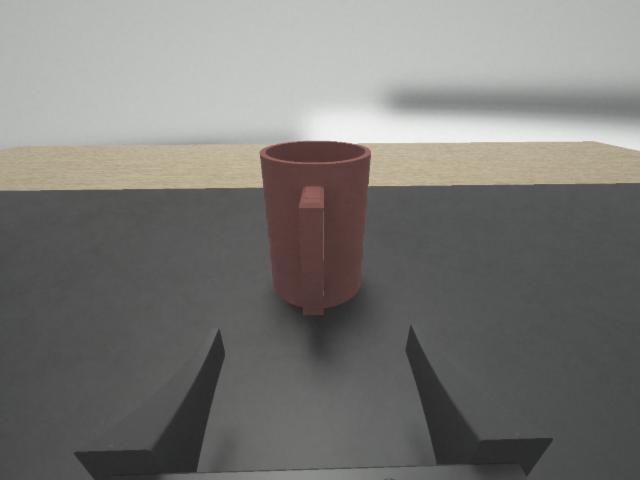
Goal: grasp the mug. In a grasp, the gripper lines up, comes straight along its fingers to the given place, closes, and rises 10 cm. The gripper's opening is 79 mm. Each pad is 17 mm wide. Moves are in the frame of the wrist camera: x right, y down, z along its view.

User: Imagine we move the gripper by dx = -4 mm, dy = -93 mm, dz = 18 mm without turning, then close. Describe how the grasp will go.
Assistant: The fingers miss it, and close on air.
